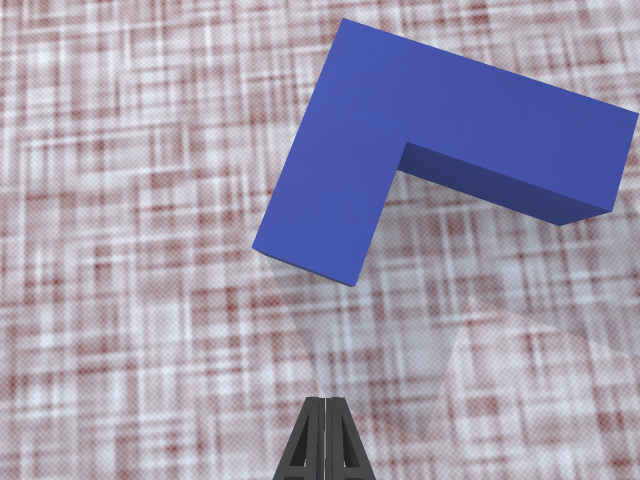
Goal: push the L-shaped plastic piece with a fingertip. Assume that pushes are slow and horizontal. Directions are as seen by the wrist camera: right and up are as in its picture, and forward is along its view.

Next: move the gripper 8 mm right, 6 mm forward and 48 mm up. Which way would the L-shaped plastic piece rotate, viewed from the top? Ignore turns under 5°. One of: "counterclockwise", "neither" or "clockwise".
clockwise

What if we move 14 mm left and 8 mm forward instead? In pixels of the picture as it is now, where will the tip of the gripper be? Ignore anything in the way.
(274, 398)

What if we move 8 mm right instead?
(355, 411)

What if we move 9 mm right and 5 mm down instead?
(358, 430)

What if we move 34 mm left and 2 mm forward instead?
(195, 408)
